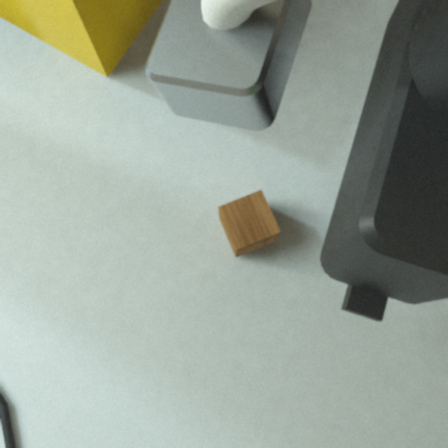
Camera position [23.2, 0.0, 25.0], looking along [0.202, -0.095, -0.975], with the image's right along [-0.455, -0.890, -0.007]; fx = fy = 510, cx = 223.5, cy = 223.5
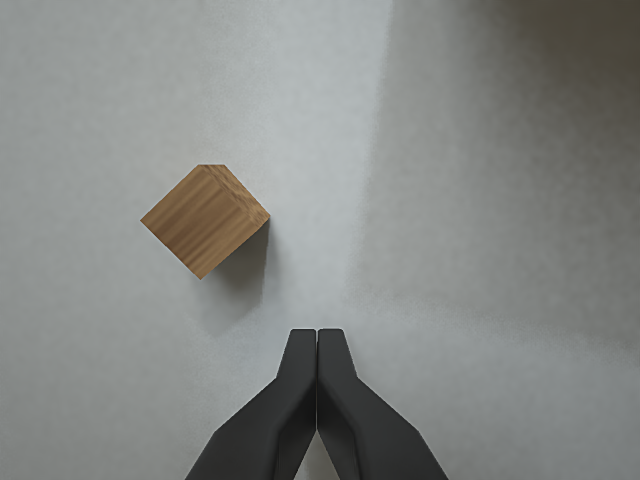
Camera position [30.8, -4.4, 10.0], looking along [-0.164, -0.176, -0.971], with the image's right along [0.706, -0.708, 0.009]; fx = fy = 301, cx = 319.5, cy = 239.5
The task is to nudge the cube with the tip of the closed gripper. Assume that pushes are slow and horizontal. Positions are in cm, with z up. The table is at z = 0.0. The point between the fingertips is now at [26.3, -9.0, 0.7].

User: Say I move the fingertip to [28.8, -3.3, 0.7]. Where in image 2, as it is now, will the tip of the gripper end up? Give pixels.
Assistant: [244, 188]

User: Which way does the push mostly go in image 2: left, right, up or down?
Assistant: up

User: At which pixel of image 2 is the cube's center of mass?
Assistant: [213, 217]

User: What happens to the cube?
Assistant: It slides, and turns counterclockwise by about 50° (seen from above).
